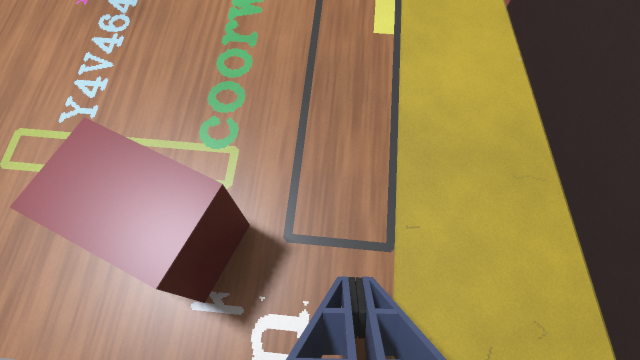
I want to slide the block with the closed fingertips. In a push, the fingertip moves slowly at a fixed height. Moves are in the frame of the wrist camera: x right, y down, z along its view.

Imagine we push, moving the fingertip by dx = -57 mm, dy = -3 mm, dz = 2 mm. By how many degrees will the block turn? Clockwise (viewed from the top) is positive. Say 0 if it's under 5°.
14

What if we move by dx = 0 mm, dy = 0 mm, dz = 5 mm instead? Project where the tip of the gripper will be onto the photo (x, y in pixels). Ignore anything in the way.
(353, 285)
